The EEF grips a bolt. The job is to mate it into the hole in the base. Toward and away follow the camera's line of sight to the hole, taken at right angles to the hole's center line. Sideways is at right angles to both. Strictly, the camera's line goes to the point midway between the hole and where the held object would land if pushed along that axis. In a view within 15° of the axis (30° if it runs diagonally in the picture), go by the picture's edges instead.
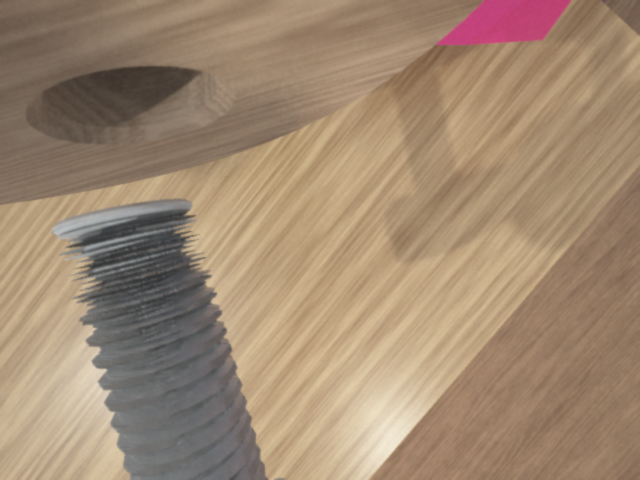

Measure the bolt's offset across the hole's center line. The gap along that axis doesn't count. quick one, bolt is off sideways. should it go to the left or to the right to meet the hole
to the right
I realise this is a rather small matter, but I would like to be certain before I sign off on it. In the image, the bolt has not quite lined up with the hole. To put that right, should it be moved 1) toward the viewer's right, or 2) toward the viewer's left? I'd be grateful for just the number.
1
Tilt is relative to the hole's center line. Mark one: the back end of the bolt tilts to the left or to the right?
left
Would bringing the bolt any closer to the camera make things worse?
No
